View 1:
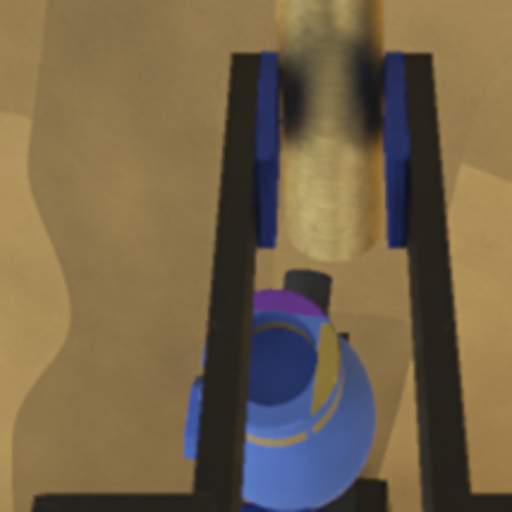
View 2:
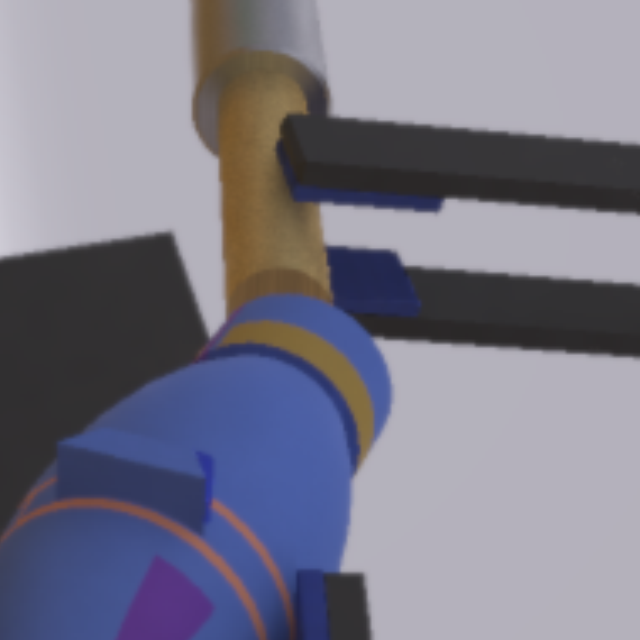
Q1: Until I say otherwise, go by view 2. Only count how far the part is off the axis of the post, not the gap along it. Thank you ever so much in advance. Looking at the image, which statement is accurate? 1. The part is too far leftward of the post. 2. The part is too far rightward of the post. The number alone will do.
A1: 2
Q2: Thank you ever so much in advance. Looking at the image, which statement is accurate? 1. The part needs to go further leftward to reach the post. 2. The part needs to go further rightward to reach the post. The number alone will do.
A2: 1
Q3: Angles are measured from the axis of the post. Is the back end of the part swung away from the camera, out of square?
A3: No
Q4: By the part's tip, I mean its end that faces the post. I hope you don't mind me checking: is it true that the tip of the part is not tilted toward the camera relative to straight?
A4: Yes
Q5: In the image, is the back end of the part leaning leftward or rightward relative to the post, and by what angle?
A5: Leftward, 21.5°
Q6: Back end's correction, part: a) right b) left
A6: a
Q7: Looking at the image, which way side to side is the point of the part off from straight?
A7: Right
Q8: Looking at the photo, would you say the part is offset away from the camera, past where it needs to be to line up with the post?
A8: No
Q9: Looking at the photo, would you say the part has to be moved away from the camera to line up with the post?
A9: Yes
